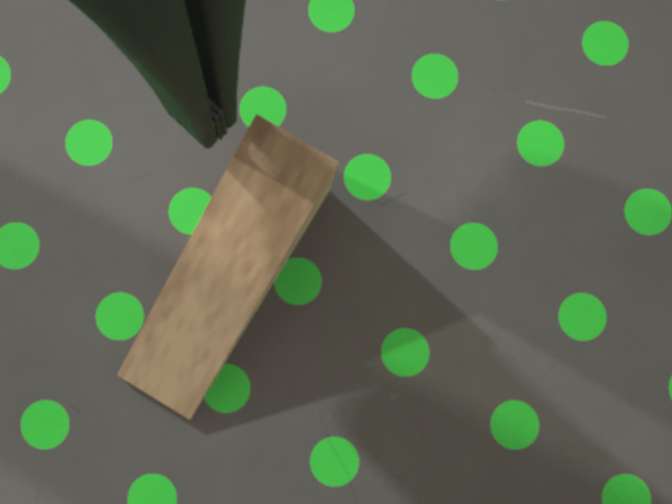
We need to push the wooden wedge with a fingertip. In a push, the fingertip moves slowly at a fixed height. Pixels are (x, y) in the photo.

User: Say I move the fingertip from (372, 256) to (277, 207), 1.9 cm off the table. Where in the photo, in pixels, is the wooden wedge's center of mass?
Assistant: (243, 245)

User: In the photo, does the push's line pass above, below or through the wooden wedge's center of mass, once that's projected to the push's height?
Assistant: Above it

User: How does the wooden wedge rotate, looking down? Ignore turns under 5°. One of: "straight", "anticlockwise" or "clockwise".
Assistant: anticlockwise
